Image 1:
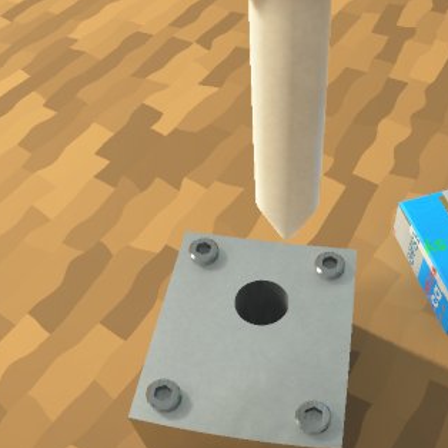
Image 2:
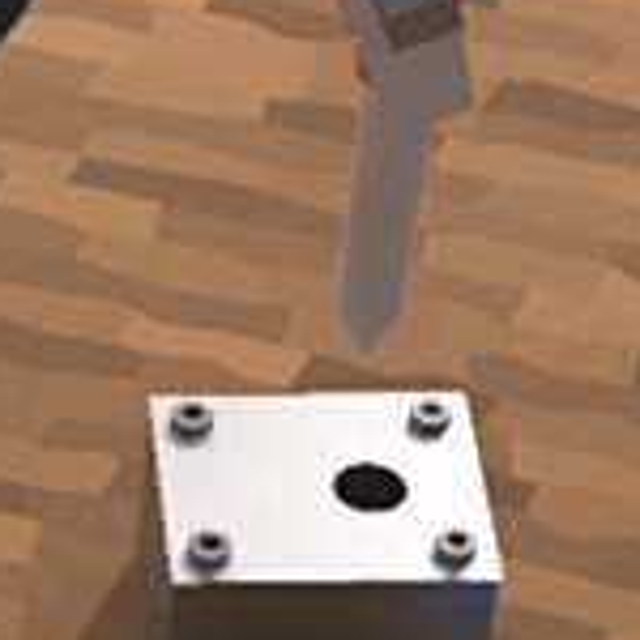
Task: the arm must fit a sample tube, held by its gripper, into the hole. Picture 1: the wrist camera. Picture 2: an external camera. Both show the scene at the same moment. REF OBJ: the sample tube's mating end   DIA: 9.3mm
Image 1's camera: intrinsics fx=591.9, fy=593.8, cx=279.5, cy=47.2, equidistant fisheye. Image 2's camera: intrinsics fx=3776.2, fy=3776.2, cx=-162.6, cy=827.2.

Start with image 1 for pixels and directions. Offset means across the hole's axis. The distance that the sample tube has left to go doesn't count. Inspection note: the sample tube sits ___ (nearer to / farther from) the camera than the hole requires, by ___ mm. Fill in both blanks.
Nearer to, 5.9 mm
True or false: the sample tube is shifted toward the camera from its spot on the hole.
True
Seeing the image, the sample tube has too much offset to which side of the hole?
The right
